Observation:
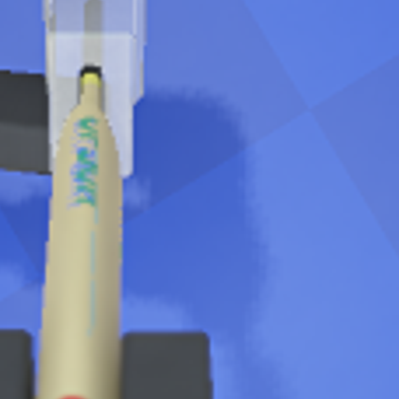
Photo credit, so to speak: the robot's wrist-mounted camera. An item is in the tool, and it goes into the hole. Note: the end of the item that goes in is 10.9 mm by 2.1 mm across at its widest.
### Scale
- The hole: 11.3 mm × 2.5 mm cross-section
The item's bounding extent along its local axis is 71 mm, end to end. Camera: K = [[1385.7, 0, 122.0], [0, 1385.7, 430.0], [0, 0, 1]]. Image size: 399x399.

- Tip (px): [91, 109]
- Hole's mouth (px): [91, 109]
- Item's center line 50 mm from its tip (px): [80, 366]
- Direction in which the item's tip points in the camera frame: [0.00, -0.66, 0.75]

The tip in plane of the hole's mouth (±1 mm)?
Yes
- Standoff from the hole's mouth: 0.1 mm
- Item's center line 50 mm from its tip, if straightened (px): [80, 366]
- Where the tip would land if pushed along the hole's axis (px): [91, 109]

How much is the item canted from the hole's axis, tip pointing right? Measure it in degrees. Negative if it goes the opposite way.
0

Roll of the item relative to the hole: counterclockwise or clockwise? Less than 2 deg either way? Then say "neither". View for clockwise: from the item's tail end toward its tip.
neither
